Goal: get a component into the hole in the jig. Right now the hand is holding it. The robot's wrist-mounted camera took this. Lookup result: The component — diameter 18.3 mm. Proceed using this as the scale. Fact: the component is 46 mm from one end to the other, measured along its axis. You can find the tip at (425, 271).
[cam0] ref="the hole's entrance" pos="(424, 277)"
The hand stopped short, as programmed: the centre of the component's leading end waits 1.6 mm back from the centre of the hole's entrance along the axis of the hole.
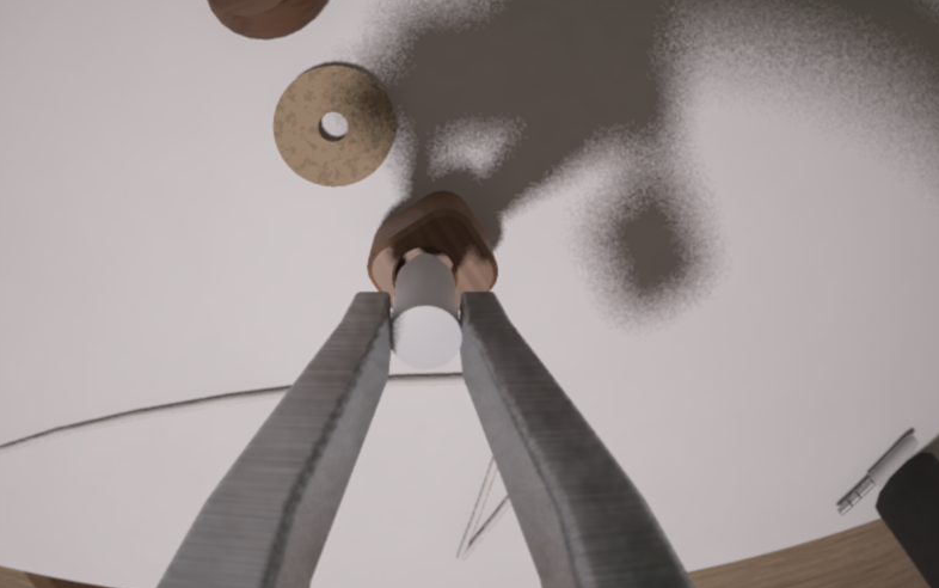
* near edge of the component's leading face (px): (425, 253)
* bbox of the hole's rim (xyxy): [394, 248, 455, 304]
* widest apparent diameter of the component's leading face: 38 px
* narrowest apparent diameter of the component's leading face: 35 px
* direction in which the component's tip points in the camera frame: [0.01, -0.42, 0.91]
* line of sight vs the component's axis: 22°
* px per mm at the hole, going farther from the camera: 2.8
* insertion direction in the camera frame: [0.01, -0.42, 0.91]
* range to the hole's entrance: 18.6 cm
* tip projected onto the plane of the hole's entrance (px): (425, 269)
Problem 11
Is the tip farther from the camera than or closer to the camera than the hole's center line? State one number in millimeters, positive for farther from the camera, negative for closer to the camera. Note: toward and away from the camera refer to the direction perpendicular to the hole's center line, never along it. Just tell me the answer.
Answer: -2.6
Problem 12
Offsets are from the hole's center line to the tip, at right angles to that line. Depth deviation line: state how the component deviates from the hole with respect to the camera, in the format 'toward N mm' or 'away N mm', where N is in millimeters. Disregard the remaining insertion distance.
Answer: toward 2.6 mm
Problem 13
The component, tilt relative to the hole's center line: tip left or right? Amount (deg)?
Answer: 0°
